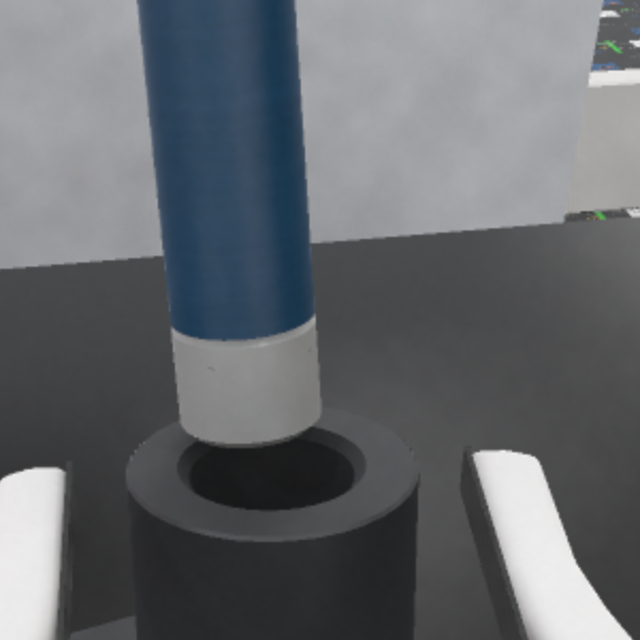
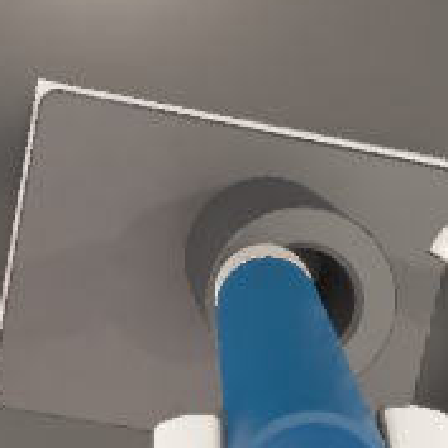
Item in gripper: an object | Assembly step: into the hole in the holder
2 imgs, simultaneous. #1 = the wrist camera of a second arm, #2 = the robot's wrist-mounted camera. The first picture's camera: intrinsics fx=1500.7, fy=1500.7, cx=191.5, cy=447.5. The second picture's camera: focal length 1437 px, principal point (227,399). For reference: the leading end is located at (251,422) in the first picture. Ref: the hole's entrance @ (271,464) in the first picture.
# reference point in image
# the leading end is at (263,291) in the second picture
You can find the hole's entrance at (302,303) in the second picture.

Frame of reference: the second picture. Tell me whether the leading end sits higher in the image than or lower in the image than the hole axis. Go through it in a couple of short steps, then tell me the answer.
Leading end at (263,291), hole at (302,303)
Gap along the axis ≈ 1.9 mm
Pushed straight in, it lands at (262,289)
Its miss has a component of 14.8 px up in the image
Scale that way ≈ 5.66 px/mm
Offset = 14.8 / 5.66 = 2.6 mm
Answer: Higher
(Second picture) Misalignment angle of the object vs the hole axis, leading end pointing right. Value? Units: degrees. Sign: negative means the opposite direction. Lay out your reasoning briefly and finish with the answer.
Leading end at (263,291)
50 mm back along its center line: (280,358)
If it were straight, that would be at (308,356)
The difference has a component of 28.3 px left
At about 7.13 px/mm, that's 28.3 / 7.13 = 4.0 mm
Its rear end leans asin(4.0 / 50) = 5° that way, so its leading end points right
Answer: 5
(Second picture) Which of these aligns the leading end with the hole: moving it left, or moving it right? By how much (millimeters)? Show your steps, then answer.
Leading end at (263,291), hole at (302,303)
Gap along the axis ≈ 1.9 mm
Pushed straight in, it lands at (262,289)
Its miss has a component of 40.3 px left
Scale that way ≈ 5.69 px/mm
Offset = 40.3 / 5.69 = 7.1 mm
Answer: 7.1 mm right
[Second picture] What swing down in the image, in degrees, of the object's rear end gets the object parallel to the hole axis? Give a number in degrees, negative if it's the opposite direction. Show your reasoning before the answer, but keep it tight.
Leading end at (263,291)
50 mm back along its center line: (280,358)
If it were straight, that would be at (308,356)
The difference has a component of 2.2 px down in the image
At about 7.02 px/mm, that's 2.2 / 7.02 = 0.3 mm
Its rear end leans asin(0.3 / 50) = 0° that way
Answer: 0
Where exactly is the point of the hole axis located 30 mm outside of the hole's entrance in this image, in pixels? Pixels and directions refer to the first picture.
(266,215)
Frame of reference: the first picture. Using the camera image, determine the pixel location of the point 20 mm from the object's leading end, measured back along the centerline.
(237,262)
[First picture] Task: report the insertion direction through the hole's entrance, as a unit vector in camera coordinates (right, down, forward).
[0.04, 0.89, 0.45]
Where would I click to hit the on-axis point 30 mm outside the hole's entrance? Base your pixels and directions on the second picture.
(331,340)
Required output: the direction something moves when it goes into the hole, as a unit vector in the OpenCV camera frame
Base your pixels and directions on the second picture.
[-0.10, -0.25, 0.96]
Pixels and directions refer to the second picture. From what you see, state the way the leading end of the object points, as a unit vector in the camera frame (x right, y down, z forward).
[-0.02, -0.26, 0.97]
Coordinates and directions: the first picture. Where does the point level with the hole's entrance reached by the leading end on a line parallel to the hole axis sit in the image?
(251,436)
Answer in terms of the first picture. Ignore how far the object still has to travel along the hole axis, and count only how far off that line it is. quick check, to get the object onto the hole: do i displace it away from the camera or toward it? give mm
toward the camera, 7.2 mm
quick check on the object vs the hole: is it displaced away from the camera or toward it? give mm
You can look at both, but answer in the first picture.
away from the camera, 7.2 mm
